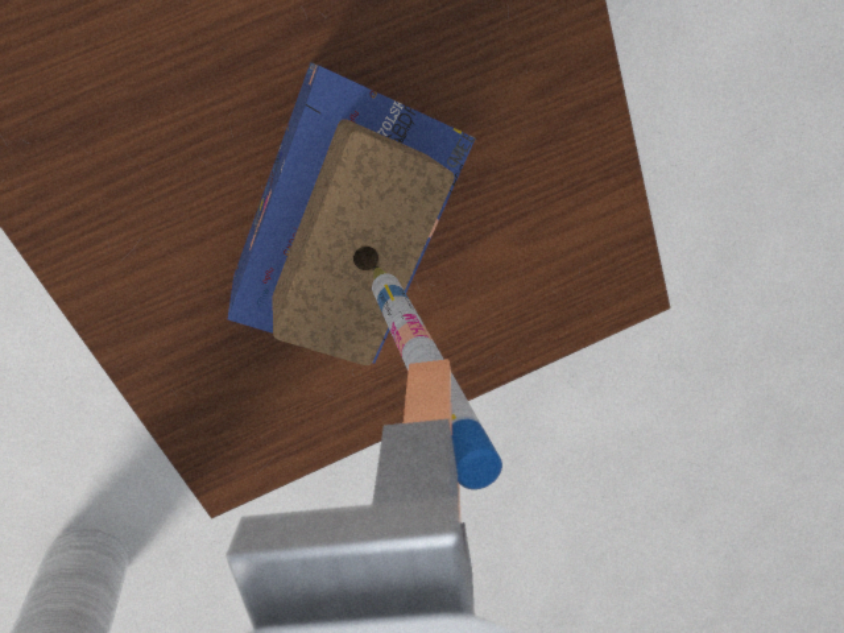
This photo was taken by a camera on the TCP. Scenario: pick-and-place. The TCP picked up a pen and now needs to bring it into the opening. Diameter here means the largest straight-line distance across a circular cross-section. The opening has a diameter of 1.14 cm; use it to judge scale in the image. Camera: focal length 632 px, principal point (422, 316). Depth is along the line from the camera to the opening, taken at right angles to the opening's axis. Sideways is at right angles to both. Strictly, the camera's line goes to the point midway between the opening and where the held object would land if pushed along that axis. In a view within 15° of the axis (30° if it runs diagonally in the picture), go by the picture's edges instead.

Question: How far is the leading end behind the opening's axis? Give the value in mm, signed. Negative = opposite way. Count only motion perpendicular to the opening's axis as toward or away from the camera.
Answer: -0.7
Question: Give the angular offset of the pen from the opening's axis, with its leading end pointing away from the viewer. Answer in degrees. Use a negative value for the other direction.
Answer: -0.3
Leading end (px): (375, 266)
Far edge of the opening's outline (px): (371, 269)
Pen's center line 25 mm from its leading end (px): (385, 286)
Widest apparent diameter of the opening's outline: 26 px
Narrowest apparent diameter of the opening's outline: 24 px
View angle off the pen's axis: 20.7°
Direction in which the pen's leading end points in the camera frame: [-0.23, -0.39, 0.89]
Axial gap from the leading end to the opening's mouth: 15.5 mm
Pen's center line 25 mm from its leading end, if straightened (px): (385, 286)
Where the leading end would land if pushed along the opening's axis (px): (370, 255)
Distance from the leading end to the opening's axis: 2.3 mm
